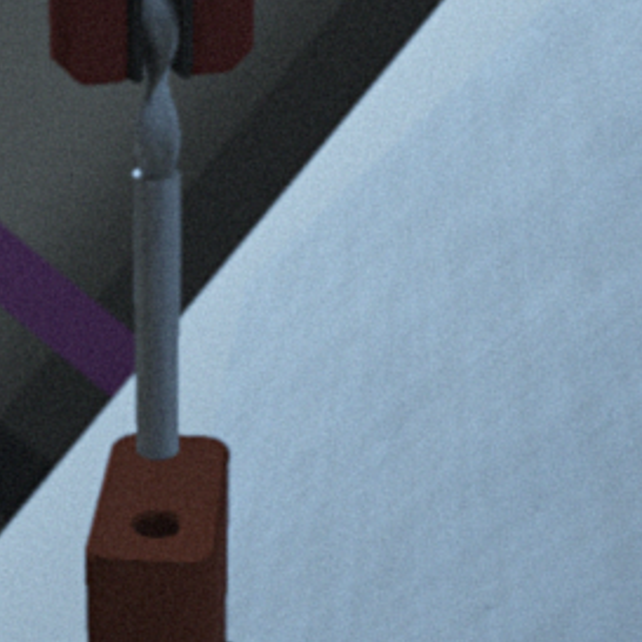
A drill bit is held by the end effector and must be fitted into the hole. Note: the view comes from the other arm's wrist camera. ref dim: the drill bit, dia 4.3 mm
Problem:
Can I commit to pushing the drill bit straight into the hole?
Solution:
Yes. It's lined up and straight, so push it straight in.
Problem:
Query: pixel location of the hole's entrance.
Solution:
(157, 523)
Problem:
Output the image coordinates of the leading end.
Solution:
(157, 452)
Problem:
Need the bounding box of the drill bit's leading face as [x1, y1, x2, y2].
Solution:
[140, 444, 174, 460]
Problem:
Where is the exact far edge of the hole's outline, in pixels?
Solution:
(157, 512)
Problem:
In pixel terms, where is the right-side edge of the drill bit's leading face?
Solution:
(174, 452)
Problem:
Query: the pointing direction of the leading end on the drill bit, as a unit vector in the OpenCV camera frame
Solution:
[0.00, 0.91, 0.41]
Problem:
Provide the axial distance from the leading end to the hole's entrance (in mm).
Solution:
8 mm
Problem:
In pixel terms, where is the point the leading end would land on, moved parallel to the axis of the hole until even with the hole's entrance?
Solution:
(157, 523)
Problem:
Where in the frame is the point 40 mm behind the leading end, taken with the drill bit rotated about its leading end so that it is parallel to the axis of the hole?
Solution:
(156, 56)
